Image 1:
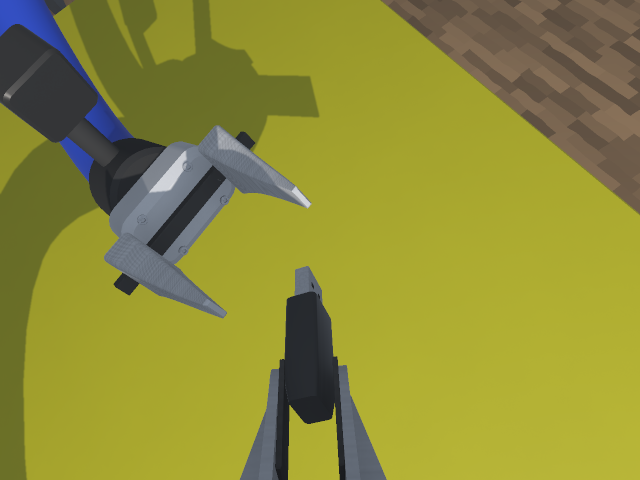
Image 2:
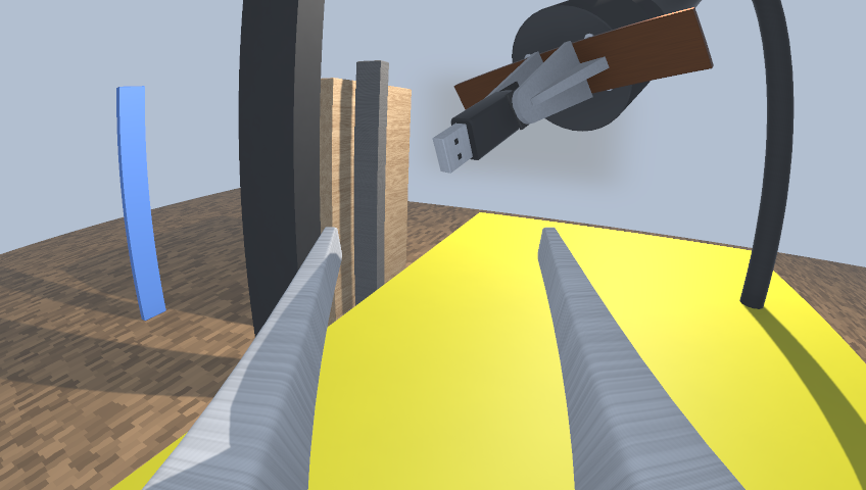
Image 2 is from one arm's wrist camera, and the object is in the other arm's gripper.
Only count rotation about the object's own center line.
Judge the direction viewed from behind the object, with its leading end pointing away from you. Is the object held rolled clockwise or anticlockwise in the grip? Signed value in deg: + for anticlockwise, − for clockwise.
18
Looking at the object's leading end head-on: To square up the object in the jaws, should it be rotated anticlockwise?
yes
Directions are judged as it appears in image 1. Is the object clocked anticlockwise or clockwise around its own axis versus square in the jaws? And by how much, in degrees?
anticlockwise, 18°
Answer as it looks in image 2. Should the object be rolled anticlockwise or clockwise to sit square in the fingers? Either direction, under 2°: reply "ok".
anticlockwise
